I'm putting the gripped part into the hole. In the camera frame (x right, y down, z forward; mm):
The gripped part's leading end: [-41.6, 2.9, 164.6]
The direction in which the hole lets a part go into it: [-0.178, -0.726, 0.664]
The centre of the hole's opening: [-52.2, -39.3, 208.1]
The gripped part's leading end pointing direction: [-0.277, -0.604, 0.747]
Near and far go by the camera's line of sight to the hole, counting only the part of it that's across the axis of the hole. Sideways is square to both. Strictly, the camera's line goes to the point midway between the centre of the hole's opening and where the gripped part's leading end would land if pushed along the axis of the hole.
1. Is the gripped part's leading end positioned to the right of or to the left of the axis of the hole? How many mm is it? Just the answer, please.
0.9 mm left
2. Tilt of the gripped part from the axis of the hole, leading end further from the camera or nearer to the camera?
further
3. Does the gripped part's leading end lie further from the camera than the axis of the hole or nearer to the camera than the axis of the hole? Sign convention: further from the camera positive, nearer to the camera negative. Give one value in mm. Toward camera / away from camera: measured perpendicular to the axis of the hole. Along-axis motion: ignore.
-3.5
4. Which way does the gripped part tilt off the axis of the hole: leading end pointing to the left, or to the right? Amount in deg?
4° left
